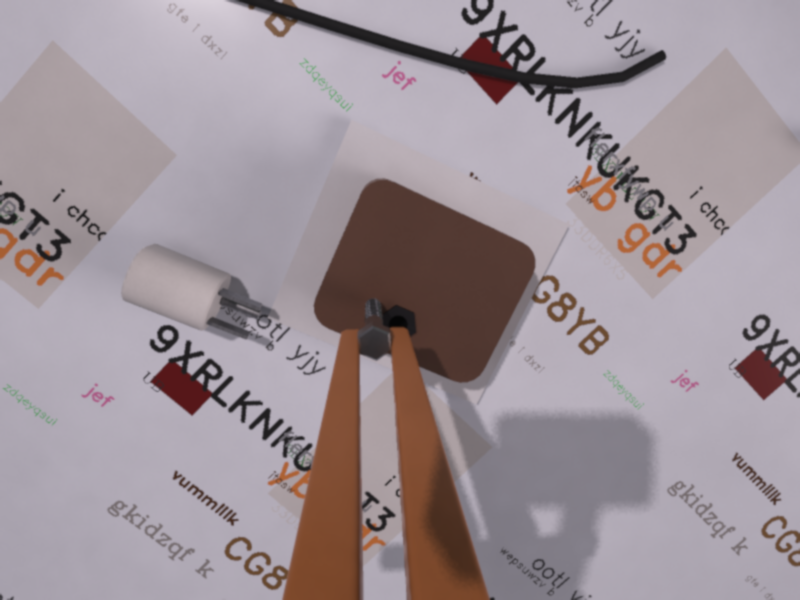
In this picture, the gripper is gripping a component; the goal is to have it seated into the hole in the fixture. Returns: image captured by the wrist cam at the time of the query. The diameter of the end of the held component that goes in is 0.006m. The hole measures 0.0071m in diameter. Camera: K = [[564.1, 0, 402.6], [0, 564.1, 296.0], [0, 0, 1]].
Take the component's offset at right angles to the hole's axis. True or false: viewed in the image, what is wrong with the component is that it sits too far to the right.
False
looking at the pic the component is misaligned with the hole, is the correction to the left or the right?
to the right
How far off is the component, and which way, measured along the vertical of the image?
7.9 mm toward the top
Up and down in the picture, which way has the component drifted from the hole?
Up
